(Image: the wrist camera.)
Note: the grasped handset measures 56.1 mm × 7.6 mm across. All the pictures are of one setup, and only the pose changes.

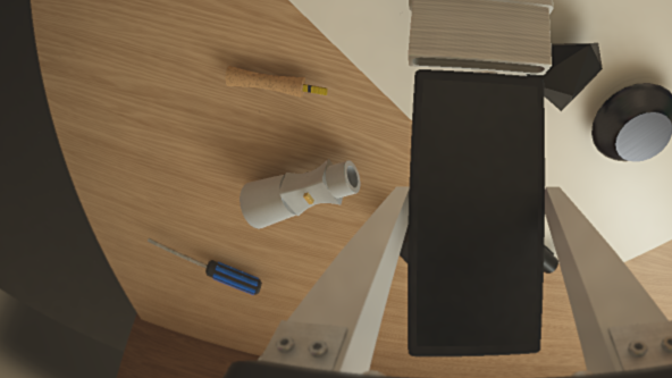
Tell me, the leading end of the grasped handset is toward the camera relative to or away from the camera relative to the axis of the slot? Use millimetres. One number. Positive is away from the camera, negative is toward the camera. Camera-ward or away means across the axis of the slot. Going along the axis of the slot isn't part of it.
0
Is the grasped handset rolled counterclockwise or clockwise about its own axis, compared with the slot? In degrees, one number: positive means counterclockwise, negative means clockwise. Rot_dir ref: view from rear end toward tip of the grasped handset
0.0
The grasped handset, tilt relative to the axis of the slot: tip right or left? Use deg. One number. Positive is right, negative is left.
0.0
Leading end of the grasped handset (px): [480, 74]
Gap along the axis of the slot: 4 mm

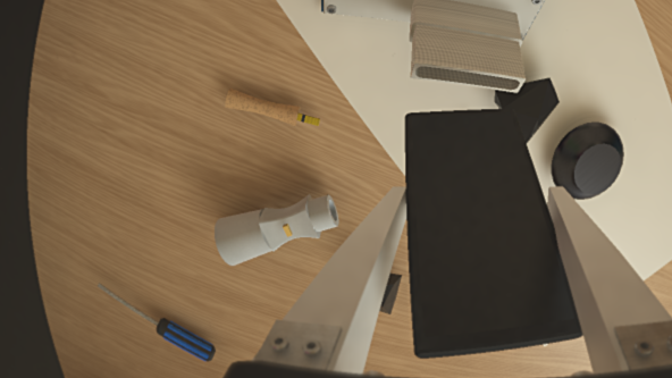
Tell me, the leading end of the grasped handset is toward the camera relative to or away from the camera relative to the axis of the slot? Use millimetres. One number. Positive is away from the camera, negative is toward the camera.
0
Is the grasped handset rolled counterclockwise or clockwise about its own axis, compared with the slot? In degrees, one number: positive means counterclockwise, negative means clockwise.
11.7
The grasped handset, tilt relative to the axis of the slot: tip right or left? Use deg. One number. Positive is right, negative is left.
-5.0
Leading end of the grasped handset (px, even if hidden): [460, 115]
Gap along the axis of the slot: 24 mm

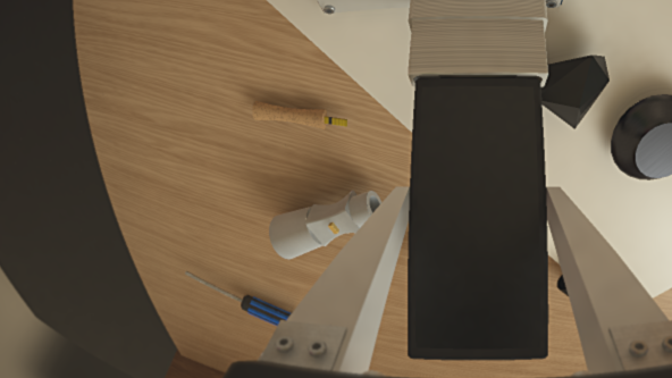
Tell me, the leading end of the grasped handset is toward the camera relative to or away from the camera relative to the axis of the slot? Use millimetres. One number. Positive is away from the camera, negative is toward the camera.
0
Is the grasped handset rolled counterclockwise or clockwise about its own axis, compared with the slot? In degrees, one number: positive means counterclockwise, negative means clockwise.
0.0
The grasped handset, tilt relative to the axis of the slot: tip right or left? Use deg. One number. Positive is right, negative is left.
0.0
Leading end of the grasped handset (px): [477, 80]
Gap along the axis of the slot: 0 mm

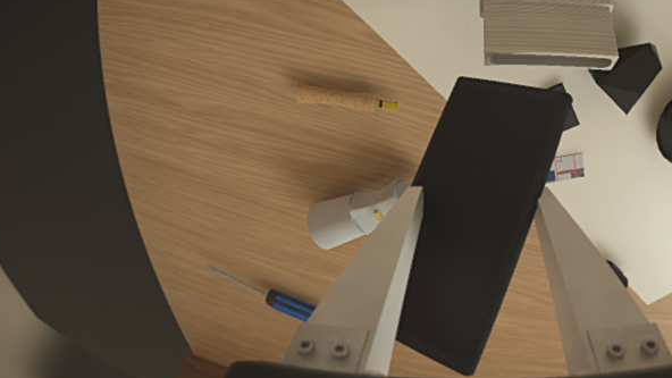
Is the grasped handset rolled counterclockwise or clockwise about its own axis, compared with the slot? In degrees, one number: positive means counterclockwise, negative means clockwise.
22.0
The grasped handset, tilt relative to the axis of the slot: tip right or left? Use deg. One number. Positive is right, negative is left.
20.6
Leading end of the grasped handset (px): [512, 86]
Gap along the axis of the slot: 13 mm

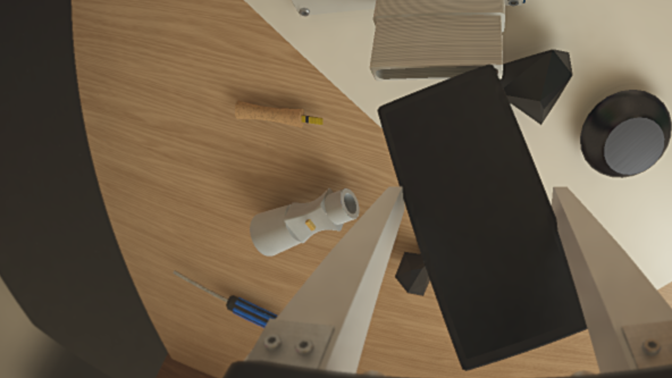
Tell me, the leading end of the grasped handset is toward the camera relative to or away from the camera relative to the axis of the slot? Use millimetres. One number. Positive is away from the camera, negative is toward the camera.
-3
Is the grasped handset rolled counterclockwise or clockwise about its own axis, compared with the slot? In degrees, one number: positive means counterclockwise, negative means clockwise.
6.9
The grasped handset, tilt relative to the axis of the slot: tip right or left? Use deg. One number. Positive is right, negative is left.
-19.5
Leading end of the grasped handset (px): [434, 87]
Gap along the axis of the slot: 10 mm

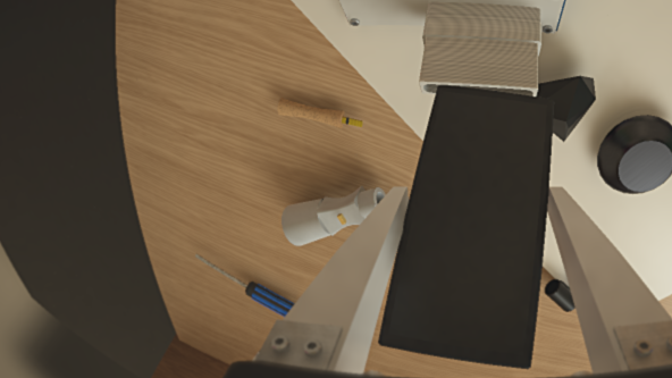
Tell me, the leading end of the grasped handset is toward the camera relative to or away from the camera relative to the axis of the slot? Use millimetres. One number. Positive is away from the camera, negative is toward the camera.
-17
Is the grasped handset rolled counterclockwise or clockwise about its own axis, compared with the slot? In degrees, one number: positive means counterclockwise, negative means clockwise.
0.0
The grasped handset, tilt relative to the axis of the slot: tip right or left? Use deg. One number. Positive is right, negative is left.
4.7
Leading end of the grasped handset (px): [495, 94]
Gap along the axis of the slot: 11 mm

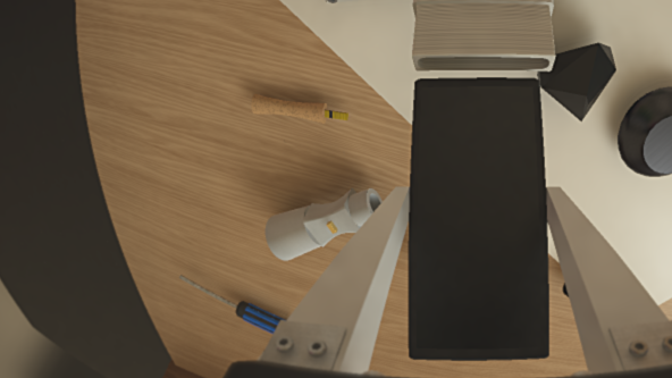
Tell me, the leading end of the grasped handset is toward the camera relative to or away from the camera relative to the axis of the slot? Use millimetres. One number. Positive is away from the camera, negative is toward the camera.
7
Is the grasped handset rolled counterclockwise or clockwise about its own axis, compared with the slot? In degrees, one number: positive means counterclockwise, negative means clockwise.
0.0
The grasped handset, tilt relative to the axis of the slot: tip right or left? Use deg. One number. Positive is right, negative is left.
-0.4
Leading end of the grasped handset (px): [477, 80]
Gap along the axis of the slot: 5 mm

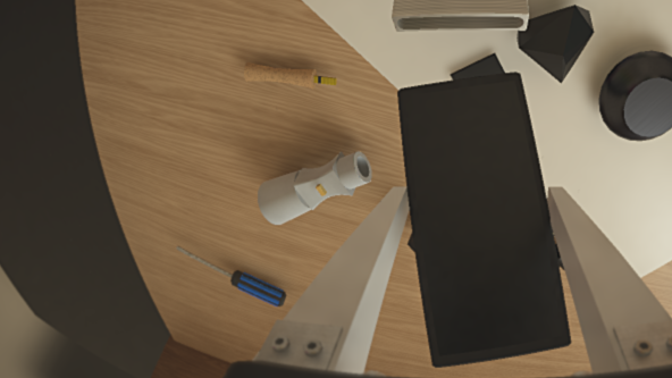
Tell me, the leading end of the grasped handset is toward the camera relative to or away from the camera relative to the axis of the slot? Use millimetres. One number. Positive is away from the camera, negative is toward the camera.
9
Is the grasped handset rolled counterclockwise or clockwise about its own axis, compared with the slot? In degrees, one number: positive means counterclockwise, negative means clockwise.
0.0
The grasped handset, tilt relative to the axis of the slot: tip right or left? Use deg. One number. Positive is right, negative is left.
-8.8
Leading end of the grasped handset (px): [458, 82]
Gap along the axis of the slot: 26 mm
